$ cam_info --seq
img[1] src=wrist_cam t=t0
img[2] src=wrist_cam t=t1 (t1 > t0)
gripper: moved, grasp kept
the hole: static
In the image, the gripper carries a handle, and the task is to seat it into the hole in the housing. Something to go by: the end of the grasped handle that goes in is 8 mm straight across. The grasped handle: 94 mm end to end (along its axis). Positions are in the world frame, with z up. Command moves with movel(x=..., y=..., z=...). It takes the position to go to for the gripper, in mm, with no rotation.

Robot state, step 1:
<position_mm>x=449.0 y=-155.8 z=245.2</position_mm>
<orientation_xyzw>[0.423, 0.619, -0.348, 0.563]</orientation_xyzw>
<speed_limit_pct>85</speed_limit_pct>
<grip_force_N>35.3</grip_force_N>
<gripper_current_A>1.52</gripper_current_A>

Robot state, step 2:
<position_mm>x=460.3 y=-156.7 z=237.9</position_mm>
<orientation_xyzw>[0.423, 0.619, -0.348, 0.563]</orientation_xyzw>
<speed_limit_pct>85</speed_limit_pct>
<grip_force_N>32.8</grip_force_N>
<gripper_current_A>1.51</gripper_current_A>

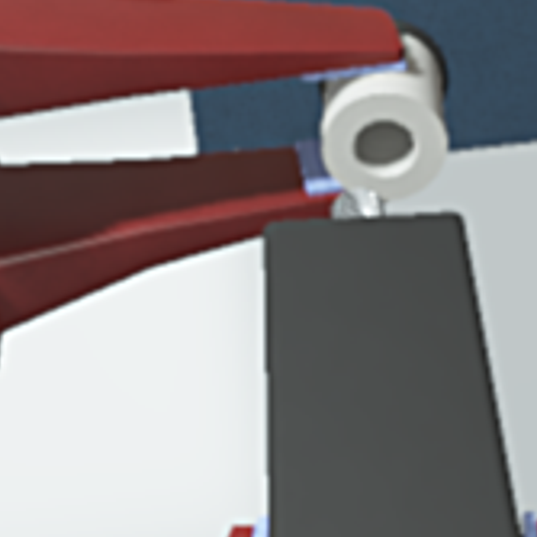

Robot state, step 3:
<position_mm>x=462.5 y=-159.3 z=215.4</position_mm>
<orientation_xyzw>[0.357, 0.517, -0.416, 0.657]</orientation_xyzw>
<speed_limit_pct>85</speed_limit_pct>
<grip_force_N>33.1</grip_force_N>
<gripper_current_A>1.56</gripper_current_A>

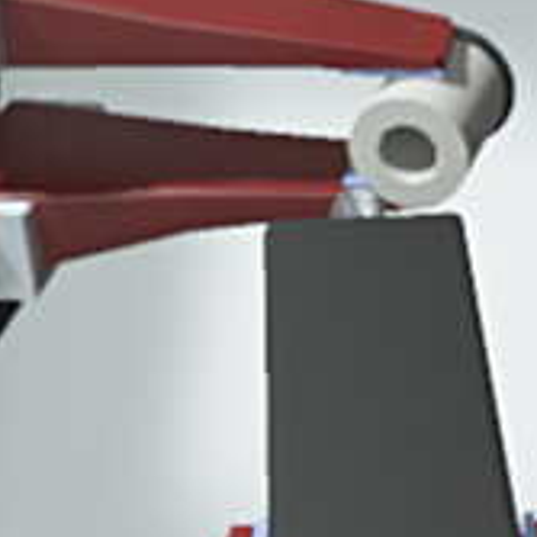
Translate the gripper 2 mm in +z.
movel(x=462.5, y=-159.3, z=217.4)
